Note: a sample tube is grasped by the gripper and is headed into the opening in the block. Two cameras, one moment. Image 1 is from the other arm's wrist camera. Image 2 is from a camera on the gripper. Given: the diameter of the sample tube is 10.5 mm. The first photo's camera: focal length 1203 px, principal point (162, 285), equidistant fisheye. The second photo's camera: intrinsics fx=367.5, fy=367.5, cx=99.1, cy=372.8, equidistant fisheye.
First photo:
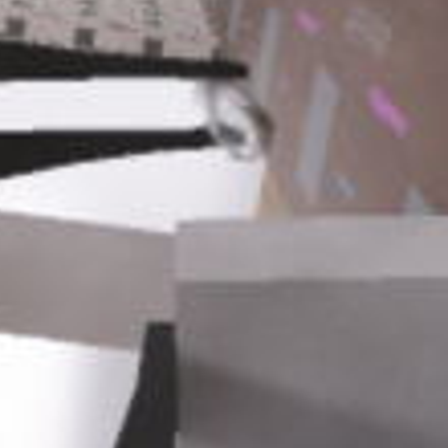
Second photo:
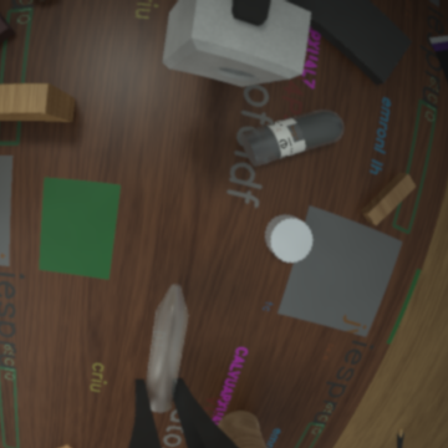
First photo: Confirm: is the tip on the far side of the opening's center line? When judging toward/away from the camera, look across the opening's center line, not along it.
No
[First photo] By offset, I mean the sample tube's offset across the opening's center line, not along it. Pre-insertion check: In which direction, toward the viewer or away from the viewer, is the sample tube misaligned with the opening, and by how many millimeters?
Toward the viewer, 7.8 mm
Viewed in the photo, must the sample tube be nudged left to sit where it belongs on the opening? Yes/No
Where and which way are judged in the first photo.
No
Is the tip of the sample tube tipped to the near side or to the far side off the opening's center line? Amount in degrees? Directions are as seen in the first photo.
1° to the near side
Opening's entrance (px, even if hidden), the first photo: (330, 351)
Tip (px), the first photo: (257, 146)
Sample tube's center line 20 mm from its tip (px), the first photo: (236, 122)
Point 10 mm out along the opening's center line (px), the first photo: (321, 318)
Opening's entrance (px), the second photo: (236, 74)
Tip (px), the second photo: (176, 284)
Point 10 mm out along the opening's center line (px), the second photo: (230, 105)
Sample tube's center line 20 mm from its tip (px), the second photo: (167, 342)
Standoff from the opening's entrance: 67.7 mm
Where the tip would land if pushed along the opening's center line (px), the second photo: (218, 65)
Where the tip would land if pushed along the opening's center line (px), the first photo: (292, 301)
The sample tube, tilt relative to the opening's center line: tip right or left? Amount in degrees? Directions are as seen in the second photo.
5° left
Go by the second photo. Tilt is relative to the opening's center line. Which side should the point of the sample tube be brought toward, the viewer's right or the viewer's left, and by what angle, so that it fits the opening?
The viewer's right, 5°
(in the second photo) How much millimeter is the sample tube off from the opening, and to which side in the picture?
5.0 mm to the left
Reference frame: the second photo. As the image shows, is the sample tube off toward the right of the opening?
No
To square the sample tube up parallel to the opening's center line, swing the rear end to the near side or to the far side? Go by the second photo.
Far side
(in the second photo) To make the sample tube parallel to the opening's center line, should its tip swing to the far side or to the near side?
Near side
